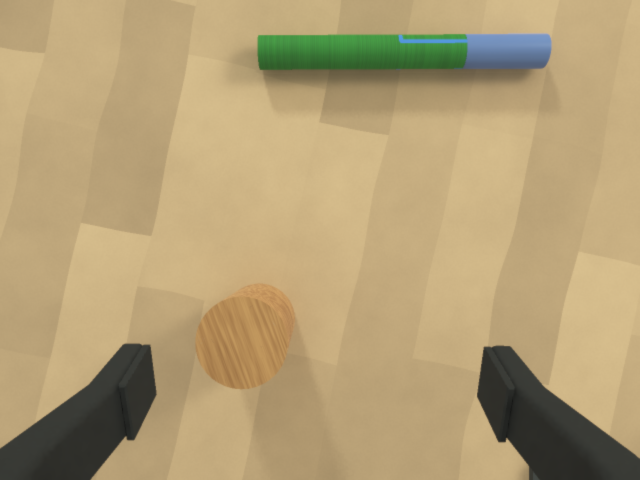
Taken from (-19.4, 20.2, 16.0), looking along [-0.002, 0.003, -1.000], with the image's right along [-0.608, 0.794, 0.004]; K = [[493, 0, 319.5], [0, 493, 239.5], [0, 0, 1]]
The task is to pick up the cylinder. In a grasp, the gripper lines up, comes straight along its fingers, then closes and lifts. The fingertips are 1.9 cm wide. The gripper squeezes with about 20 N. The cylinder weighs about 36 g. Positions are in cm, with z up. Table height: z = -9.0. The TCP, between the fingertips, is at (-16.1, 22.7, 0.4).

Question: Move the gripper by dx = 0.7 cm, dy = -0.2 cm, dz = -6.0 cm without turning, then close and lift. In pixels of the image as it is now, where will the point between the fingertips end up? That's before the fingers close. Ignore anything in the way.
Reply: (303, 344)

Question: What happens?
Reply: It's held firmly, and lifts cleanly.

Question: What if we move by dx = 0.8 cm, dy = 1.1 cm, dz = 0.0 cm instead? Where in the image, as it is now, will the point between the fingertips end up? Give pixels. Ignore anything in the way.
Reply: (329, 412)

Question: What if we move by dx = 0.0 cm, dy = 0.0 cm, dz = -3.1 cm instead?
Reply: (317, 348)

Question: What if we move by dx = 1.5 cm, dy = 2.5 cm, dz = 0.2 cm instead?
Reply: (351, 458)

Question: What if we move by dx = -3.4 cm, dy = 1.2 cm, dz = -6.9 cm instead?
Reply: (383, 288)

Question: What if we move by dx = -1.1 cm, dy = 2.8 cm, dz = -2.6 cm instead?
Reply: (394, 375)

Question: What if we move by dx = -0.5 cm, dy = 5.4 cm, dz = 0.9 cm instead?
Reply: (469, 475)

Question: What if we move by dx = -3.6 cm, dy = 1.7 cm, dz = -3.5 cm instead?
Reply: (408, 299)
